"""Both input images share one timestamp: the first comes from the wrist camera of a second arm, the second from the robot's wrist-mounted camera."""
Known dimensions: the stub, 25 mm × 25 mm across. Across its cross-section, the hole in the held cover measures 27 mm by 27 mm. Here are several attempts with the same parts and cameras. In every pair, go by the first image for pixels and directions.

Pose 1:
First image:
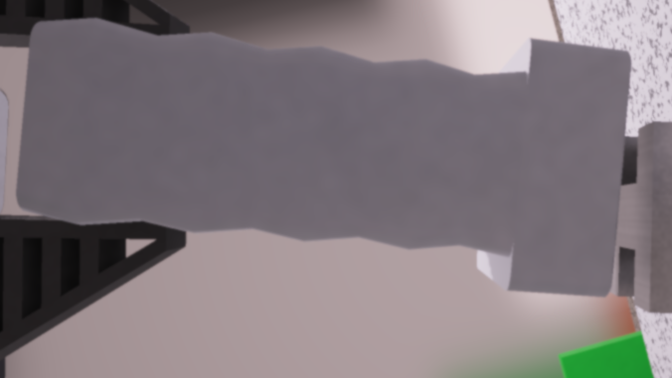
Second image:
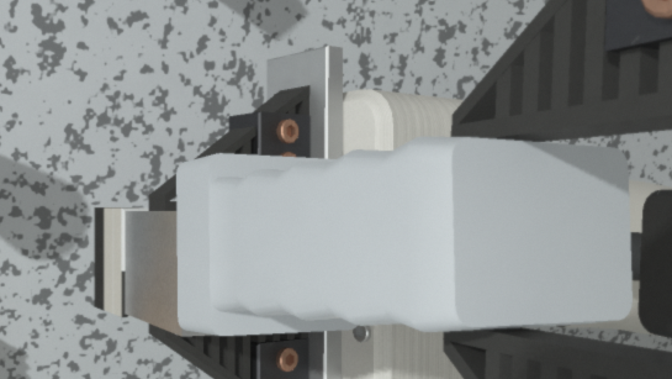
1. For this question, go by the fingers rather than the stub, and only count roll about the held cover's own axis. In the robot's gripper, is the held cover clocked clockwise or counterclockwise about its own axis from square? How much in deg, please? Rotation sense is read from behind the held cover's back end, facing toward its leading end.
1° counterclockwise

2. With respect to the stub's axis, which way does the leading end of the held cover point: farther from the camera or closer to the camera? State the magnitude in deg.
6° farther

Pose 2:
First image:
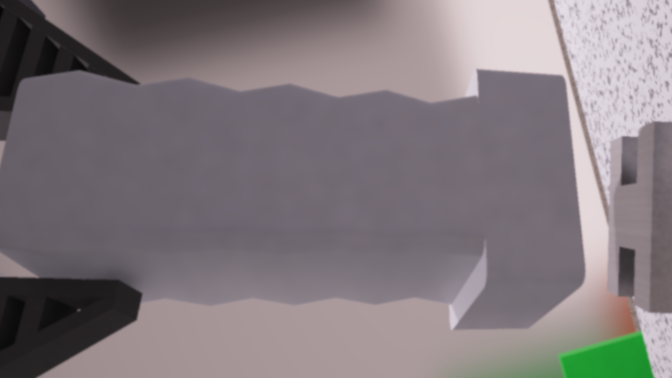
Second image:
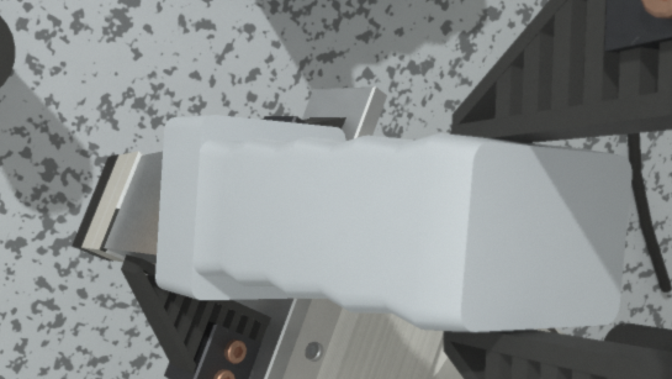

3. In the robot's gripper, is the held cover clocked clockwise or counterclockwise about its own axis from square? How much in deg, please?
0°

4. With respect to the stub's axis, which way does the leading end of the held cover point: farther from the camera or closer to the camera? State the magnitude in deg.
9° farther

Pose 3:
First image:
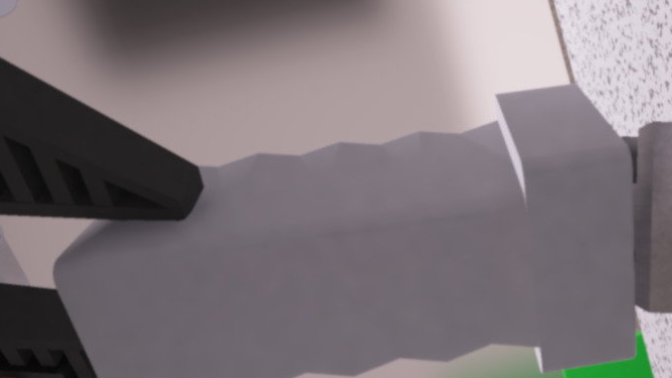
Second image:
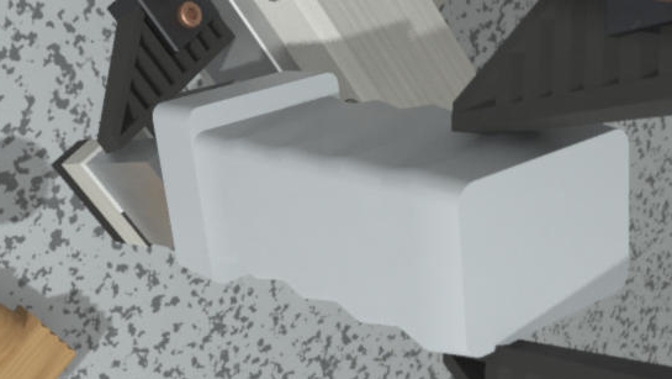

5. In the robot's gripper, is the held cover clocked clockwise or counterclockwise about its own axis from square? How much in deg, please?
18° counterclockwise

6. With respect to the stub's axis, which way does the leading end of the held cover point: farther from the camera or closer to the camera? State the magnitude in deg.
0°

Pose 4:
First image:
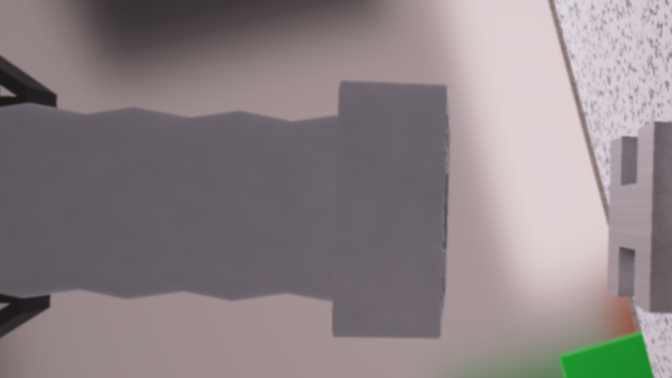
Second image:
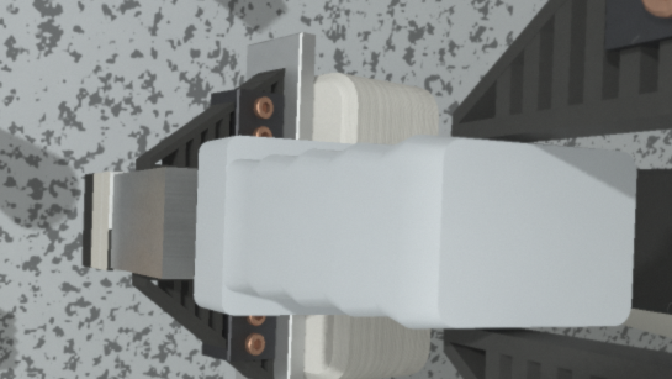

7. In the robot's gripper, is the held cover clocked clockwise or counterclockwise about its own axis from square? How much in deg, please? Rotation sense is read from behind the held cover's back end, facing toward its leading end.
0°

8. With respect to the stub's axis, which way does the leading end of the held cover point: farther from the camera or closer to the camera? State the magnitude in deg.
0°
